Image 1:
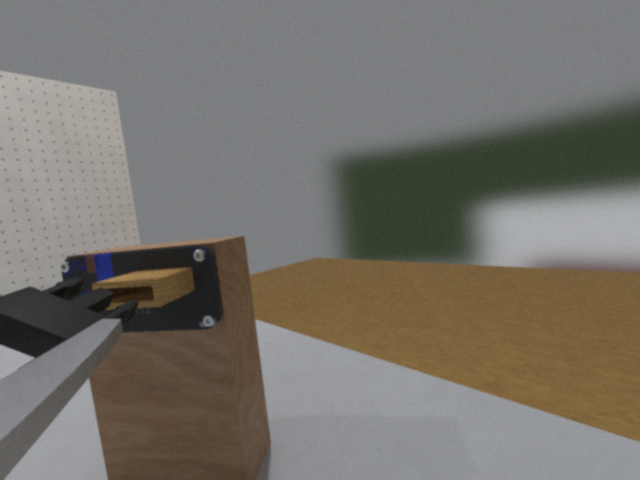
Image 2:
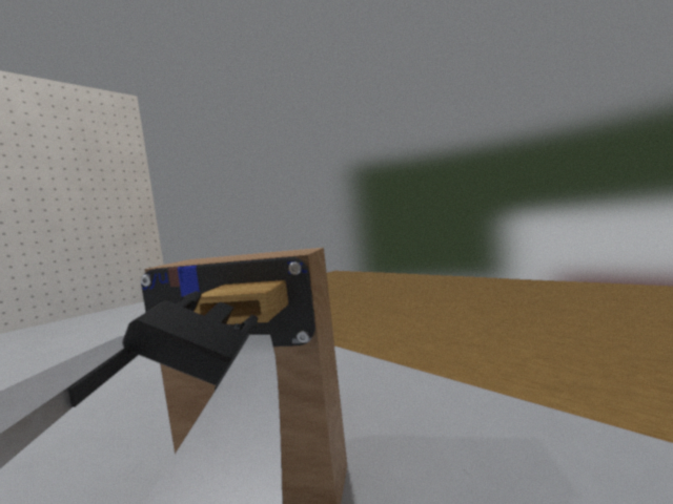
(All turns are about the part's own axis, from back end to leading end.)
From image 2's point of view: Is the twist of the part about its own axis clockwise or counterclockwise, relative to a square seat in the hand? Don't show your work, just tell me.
Clockwise

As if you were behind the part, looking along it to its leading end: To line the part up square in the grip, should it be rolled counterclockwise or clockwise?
Counterclockwise

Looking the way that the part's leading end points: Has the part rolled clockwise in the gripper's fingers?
Yes

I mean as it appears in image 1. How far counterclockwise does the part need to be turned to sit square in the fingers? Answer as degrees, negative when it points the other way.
24.8
